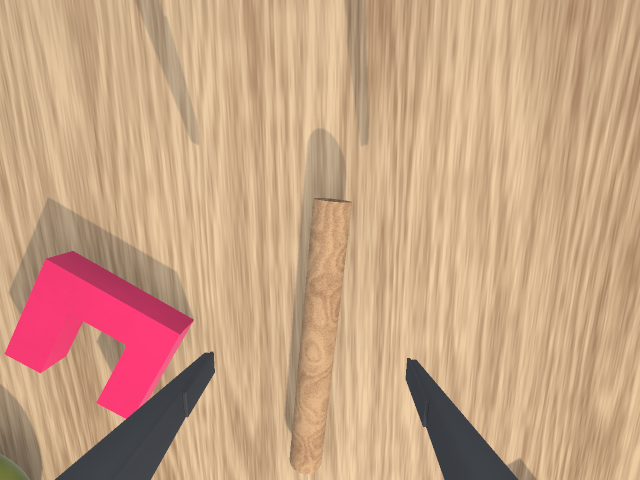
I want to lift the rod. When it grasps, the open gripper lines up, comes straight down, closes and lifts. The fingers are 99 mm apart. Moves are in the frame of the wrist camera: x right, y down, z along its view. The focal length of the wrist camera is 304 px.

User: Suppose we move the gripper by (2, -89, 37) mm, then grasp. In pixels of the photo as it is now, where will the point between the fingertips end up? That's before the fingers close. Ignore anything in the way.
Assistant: (314, 202)

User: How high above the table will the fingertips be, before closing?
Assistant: 12 mm

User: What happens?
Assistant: It's held firmly, and lifts cleanly.
